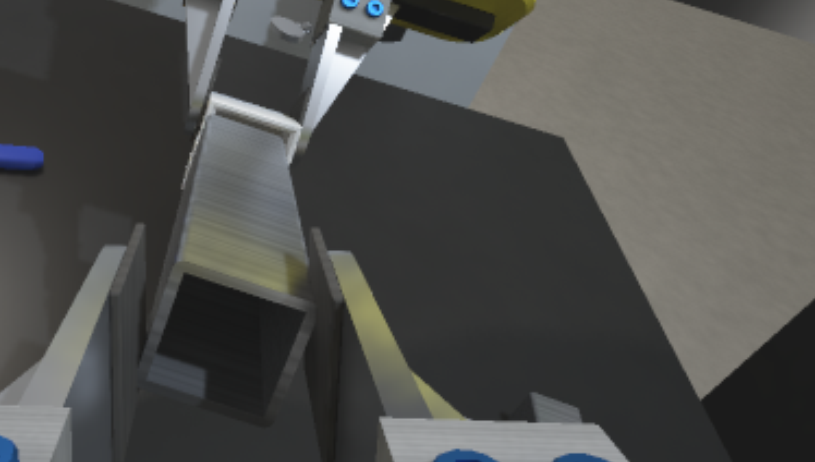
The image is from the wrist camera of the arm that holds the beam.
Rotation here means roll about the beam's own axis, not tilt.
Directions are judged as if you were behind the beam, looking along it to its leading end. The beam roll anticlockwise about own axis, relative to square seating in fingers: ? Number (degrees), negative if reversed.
-18
